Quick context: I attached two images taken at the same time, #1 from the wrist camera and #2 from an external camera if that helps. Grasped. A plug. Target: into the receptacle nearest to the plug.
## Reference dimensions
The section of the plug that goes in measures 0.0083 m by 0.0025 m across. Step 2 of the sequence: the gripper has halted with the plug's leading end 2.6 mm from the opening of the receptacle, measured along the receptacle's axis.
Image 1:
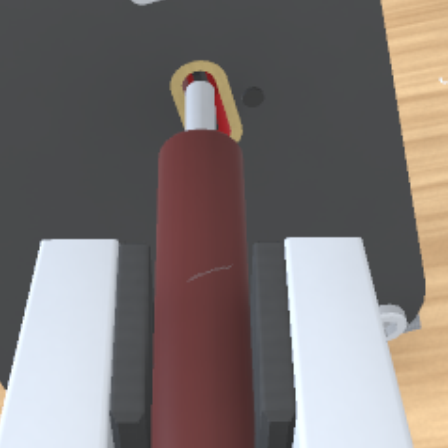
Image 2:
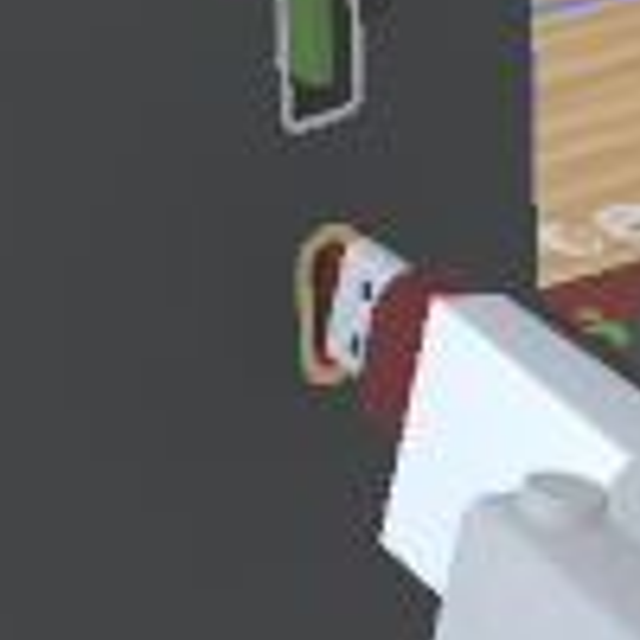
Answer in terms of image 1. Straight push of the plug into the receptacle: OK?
No. Tilt the plug's back end 7 deg right and 2 deg towards the camera, pivoting on its tip. Turn it 14 deg counterclockwise, as seen from its back end. Move the plug 1 mm right and 2 mm away from the camera. Then push it straight in.
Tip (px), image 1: (200, 115)
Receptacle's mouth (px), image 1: (207, 109)
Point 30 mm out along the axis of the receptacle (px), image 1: (257, 366)
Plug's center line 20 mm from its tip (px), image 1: (202, 291)
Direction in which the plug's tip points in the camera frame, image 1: [-0.01, -0.79, 0.62]
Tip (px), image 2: (349, 297)
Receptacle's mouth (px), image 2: (331, 304)
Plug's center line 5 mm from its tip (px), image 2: (391, 327)
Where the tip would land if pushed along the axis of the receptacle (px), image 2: (323, 284)
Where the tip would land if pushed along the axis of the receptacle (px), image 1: (197, 97)
